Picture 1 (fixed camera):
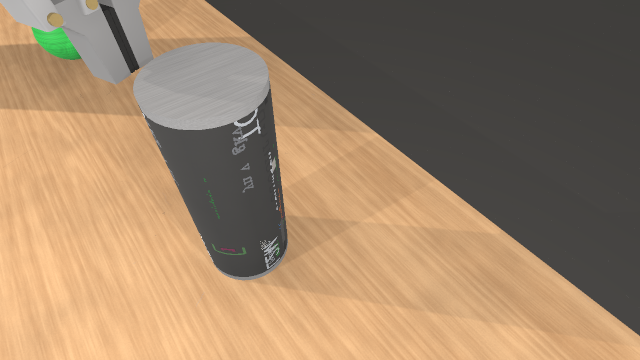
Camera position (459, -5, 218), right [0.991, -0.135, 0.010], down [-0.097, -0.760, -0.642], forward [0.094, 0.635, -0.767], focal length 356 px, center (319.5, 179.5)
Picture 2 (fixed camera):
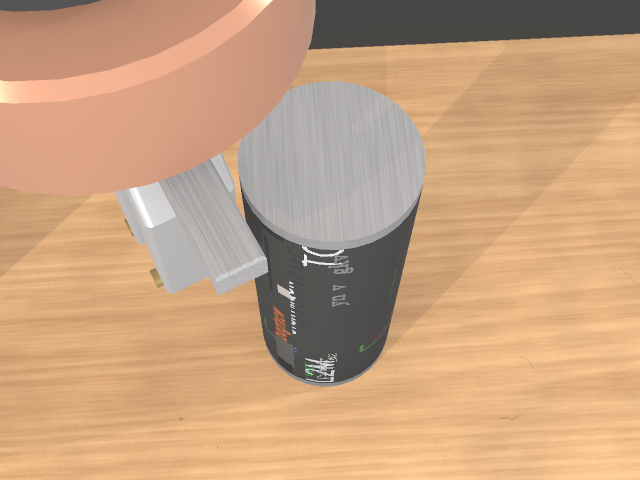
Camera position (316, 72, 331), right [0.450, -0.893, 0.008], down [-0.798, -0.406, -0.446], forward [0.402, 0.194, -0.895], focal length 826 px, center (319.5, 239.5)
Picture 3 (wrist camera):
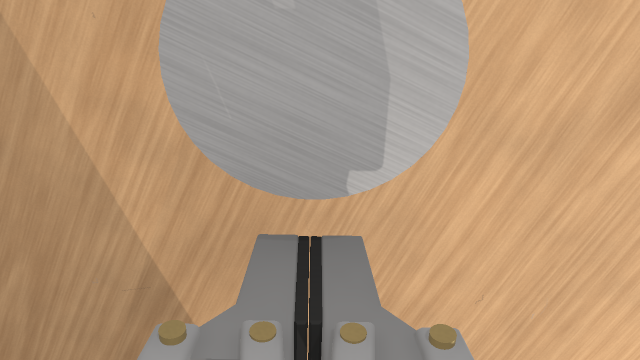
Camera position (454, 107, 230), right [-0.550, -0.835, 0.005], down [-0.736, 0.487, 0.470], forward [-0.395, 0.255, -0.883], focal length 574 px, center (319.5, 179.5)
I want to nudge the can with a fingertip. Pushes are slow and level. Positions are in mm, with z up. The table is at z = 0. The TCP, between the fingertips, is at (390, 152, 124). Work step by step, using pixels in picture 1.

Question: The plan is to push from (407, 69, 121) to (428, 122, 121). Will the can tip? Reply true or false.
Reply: Center of mass: (232, 182)
Path: (131, 211) to (206, 106)
The push is 121 mm up, and the edge of the base is 26 mm past the center of mass.
Tipping takes table friction over about 0.2, and most tables have more.
Answer: true
